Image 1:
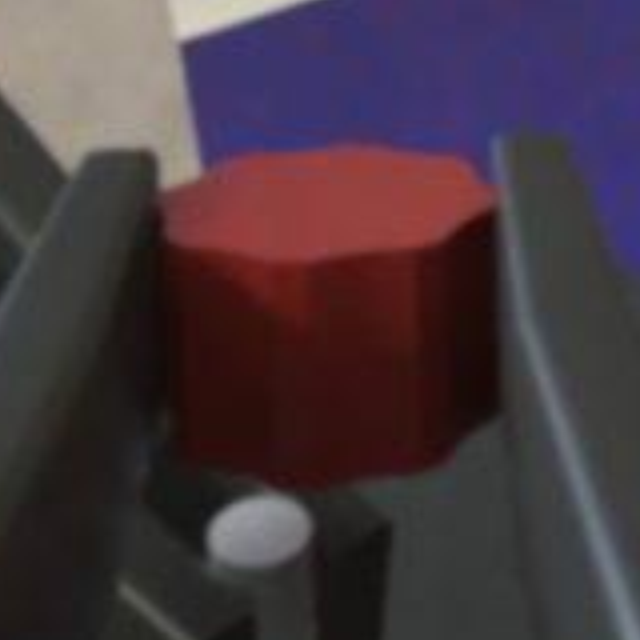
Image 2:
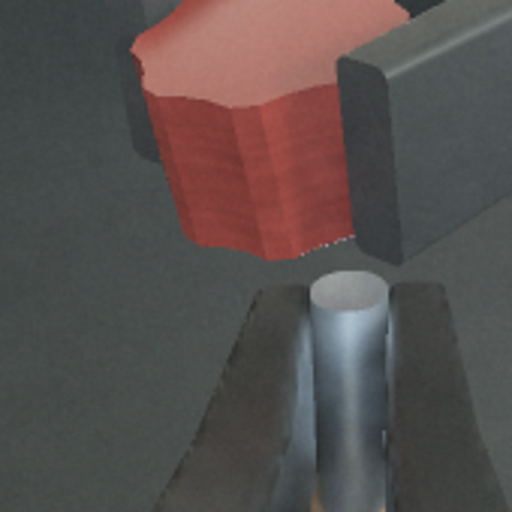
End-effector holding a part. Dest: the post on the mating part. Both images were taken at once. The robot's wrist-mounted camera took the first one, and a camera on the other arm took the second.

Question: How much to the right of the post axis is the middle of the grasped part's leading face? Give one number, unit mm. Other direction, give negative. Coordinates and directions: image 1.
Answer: 5.7
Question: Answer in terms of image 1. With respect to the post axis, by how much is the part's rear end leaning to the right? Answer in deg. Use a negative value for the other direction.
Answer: 1.1
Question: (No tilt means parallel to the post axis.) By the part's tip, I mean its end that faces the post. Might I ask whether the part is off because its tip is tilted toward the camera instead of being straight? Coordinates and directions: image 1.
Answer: Yes
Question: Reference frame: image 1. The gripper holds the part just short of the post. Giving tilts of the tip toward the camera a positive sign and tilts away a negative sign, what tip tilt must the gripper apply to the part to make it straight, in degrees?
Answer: -11.1°
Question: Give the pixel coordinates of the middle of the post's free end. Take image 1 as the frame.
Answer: [260, 531]
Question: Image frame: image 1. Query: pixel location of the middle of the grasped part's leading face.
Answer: [331, 410]
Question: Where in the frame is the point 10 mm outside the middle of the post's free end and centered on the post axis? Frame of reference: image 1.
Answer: [253, 419]
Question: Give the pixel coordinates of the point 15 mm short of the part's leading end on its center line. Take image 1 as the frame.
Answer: [327, 216]
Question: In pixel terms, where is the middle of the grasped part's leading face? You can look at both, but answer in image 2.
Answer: [303, 178]
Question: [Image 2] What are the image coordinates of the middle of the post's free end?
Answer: [349, 290]
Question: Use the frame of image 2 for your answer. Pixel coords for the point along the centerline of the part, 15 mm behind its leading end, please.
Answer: [273, 44]
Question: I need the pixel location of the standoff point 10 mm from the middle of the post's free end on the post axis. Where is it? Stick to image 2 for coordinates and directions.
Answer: [346, 198]
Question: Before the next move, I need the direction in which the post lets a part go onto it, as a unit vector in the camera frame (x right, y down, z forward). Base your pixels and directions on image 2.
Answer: [-0.02, 0.94, 0.35]
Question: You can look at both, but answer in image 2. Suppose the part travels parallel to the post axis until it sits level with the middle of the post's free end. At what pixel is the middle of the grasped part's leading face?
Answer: [306, 271]
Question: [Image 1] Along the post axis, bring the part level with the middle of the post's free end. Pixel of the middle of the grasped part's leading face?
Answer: [336, 525]
